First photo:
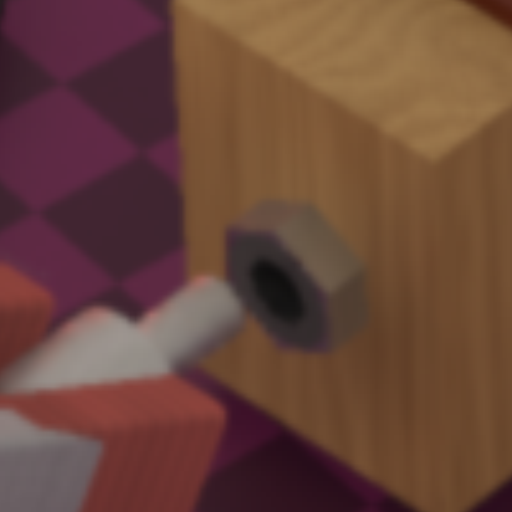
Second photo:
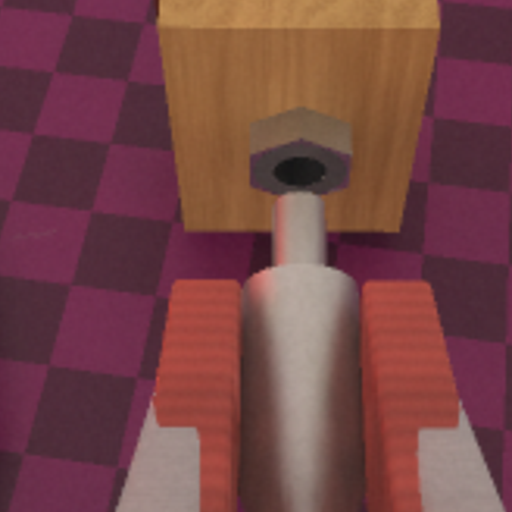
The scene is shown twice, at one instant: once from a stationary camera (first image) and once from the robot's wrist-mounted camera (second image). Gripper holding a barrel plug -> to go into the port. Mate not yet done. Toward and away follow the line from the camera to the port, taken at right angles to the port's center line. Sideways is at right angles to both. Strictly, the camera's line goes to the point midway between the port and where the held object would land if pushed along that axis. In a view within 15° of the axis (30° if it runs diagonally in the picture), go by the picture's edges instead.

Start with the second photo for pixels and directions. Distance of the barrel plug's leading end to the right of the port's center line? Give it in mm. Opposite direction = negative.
-0.1
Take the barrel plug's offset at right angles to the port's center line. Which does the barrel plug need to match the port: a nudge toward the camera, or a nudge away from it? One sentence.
It needs a nudge away from the camera.
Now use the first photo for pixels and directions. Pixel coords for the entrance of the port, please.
(277, 291)
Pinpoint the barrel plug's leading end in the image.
(226, 299)
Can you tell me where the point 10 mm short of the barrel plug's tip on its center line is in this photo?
(137, 366)
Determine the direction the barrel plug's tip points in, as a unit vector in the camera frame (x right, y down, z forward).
[0.67, -0.52, 0.53]
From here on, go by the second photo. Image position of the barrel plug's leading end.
(299, 199)
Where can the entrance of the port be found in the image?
(300, 171)
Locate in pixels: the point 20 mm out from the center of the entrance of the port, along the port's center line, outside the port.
(301, 336)
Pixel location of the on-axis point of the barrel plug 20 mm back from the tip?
(301, 374)
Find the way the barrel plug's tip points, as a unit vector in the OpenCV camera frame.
[0.01, -0.84, 0.55]
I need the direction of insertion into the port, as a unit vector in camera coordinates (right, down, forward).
[0.01, -0.84, 0.55]
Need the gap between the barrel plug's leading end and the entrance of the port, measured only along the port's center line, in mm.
5.4 mm
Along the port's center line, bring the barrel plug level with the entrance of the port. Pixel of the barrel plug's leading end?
(299, 157)
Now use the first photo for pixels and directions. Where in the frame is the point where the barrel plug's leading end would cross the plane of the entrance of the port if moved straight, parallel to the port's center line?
(274, 264)
